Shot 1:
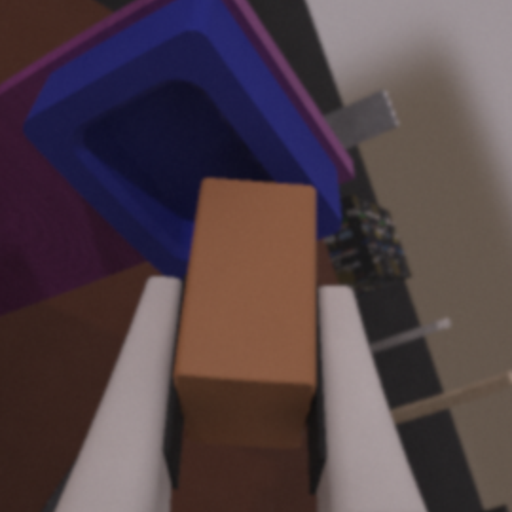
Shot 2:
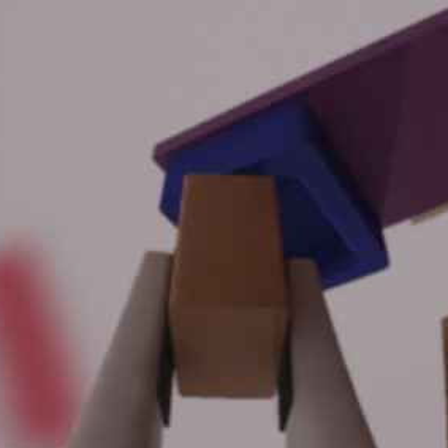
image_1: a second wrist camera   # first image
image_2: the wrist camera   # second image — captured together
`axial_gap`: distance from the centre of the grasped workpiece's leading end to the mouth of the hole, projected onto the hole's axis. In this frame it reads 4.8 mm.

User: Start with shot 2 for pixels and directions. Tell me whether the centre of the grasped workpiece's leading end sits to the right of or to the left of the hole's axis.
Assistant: Left
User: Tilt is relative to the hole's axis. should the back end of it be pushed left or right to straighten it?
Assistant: left
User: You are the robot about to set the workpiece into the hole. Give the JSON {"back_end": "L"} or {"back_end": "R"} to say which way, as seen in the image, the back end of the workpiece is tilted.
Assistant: {"back_end": "R"}
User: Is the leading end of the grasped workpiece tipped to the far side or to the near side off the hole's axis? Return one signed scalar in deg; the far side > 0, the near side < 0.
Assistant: 6
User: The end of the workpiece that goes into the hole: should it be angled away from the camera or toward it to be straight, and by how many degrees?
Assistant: Toward the camera, 6°
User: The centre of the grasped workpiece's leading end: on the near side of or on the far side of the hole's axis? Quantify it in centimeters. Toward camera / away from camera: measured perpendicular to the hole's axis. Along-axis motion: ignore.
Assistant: Near side, 1.06 cm
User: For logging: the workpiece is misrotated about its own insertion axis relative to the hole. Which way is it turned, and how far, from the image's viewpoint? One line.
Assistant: clockwise 34 degrees
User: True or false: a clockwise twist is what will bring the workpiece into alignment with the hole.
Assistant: False
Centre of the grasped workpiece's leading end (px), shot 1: (255, 234)
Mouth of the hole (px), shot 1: (185, 181)
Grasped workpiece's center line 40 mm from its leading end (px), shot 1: (244, 411)
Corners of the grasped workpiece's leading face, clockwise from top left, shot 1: (201, 176), (316, 185), (301, 281), (206, 274)
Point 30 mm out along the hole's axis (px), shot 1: (166, 295)
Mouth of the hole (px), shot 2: (282, 240)
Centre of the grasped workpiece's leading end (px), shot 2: (228, 228)
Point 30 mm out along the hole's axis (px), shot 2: (286, 331)
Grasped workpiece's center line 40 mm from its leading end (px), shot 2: (227, 353)
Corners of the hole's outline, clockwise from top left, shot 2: (197, 214), (293, 175), (357, 262), (272, 291)
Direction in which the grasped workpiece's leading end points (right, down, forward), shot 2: [-0.08, -0.47, 0.88]
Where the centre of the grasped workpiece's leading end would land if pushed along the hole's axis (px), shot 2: (228, 214)
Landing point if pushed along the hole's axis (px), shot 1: (256, 218)
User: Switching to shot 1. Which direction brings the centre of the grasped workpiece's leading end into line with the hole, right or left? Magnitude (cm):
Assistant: Left, 1.60 cm
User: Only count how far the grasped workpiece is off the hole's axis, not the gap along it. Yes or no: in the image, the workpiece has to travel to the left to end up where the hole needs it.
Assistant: Yes
